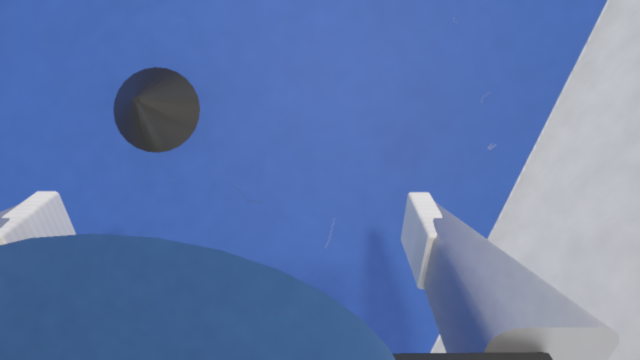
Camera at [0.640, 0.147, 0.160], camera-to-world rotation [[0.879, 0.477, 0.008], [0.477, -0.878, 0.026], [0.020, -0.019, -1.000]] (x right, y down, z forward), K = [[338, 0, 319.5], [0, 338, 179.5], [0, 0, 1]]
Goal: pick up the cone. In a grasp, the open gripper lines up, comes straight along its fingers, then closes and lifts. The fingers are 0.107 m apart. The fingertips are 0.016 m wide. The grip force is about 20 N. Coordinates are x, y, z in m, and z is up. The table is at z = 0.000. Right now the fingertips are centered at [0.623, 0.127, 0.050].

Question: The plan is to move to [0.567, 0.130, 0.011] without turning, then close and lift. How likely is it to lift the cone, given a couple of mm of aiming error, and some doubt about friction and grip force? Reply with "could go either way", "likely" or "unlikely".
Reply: unlikely
